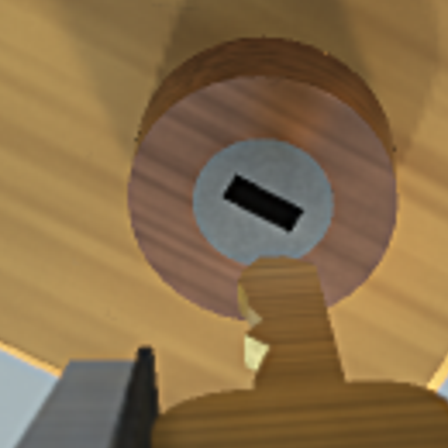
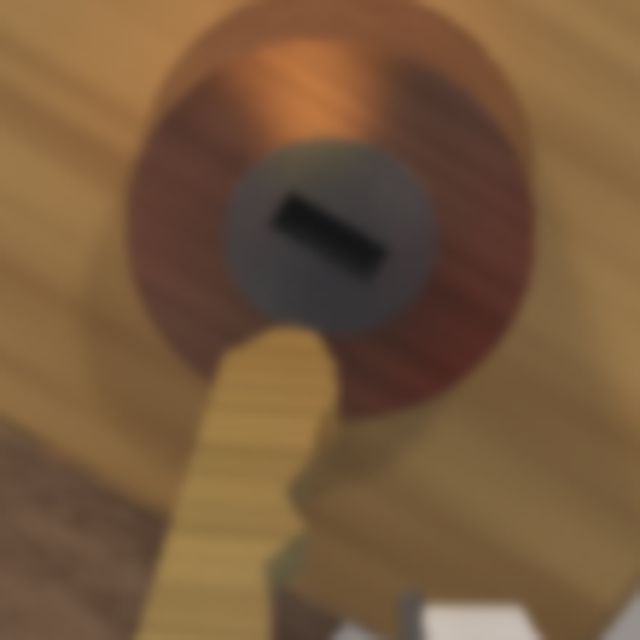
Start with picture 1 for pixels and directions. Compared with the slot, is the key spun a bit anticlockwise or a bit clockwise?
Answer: anticlockwise
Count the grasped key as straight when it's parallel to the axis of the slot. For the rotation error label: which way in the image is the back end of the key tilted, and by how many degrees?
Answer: Right, 4°
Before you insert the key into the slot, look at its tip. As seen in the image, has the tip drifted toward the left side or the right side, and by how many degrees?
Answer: The left side, 4 degrees
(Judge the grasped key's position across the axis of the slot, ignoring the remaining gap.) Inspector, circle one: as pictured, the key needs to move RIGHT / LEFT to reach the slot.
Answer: Left
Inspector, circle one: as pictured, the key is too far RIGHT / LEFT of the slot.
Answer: Right
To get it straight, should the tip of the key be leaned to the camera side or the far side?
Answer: Lean it 8° to the camera side.
